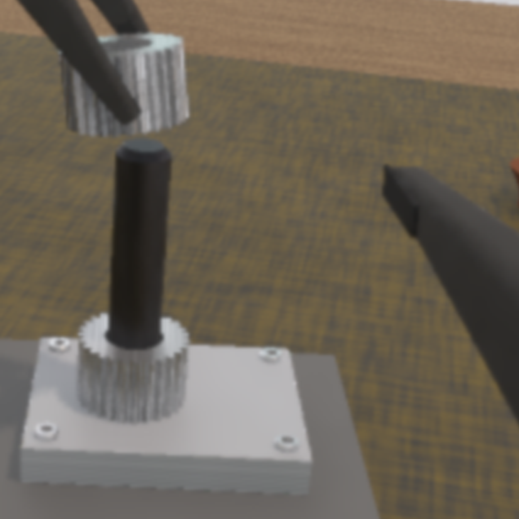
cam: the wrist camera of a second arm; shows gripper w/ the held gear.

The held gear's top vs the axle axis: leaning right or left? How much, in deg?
left, 8°

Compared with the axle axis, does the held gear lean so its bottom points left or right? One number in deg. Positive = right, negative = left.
+8

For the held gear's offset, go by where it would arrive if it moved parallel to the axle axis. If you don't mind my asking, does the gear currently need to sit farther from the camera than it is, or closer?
farther

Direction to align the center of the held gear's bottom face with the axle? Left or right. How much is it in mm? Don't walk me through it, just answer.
right, 4.1 mm

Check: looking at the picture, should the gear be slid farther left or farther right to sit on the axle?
Farther right

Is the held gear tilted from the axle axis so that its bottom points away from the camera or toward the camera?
toward

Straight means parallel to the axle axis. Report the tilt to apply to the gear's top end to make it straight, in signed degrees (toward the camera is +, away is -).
+4°
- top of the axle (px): (144, 144)
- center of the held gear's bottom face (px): (127, 120)
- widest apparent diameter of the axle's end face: 40 px
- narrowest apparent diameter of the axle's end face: 13 px
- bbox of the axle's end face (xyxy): [124, 138, 164, 151]
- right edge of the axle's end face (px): (164, 145)
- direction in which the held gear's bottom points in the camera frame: [0.09, 0.94, 0.34]
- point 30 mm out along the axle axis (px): (151, 16)
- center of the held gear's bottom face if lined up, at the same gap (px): (145, 117)
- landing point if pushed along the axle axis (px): (126, 148)
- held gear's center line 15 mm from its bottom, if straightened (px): (130, 55)
